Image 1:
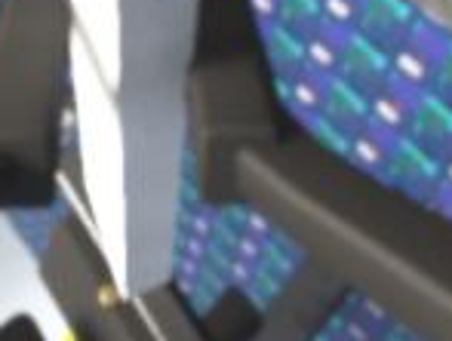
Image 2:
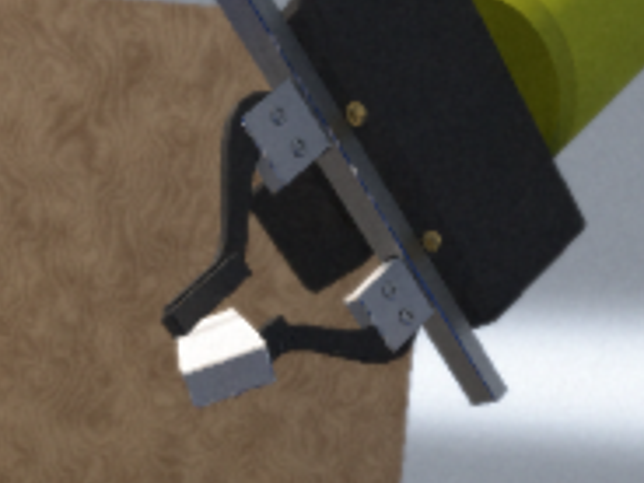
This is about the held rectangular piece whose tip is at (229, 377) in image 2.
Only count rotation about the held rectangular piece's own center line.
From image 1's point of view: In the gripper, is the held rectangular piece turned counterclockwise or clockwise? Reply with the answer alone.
Counterclockwise
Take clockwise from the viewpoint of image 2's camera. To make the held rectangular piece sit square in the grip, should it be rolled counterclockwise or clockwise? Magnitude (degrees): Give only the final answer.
20° counterclockwise
